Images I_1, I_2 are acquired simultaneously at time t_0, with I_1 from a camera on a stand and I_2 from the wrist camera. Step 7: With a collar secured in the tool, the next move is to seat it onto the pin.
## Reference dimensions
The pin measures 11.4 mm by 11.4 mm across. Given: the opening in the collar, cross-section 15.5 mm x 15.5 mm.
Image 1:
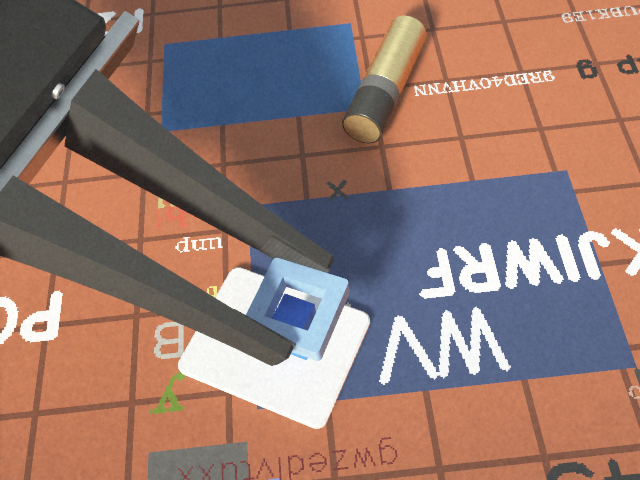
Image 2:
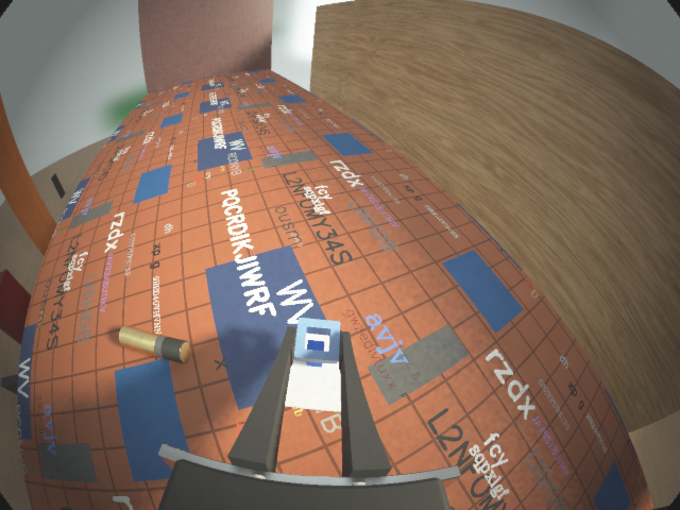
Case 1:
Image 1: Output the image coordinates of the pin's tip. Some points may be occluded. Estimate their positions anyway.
[292, 312]
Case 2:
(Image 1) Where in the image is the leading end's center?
[298, 313]
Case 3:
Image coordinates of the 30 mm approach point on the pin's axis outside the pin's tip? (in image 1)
[283, 268]
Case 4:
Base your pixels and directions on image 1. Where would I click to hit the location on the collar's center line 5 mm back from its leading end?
[296, 306]
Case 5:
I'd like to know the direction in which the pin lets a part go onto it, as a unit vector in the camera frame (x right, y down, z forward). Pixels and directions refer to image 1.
[0.06, 0.54, 0.84]
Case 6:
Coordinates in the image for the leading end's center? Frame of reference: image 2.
[317, 342]
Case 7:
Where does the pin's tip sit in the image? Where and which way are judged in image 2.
[315, 348]
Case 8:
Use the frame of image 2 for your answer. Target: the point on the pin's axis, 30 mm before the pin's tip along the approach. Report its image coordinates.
[316, 329]
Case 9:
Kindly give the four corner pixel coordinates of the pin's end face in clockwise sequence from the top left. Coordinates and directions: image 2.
[307, 339], [324, 341], [323, 357], [305, 355]
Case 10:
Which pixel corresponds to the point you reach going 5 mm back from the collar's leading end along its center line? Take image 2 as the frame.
[317, 340]
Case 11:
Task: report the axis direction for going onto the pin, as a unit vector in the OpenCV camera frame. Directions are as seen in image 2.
[-0.10, 0.66, 0.75]
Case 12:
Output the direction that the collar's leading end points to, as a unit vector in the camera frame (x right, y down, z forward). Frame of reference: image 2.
[-0.13, 0.64, 0.76]
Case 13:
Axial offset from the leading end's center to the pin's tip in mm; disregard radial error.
3 mm
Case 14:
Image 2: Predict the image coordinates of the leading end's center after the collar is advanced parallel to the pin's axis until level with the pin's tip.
[317, 344]
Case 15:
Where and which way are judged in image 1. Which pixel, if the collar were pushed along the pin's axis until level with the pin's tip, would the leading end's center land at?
[299, 317]
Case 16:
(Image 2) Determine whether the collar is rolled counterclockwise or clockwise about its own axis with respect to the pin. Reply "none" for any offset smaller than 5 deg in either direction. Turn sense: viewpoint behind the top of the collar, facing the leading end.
none
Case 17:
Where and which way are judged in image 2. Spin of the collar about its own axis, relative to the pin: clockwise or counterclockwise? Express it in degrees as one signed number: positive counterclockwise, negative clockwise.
1
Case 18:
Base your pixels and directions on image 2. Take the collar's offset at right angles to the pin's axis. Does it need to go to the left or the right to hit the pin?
left
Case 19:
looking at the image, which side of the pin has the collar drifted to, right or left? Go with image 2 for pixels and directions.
right
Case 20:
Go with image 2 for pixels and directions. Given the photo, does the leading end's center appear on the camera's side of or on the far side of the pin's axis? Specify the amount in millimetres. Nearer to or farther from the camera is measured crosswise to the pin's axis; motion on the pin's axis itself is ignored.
3 mm to the far side
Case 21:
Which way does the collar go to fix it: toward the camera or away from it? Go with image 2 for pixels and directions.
Toward the camera, 3 mm.
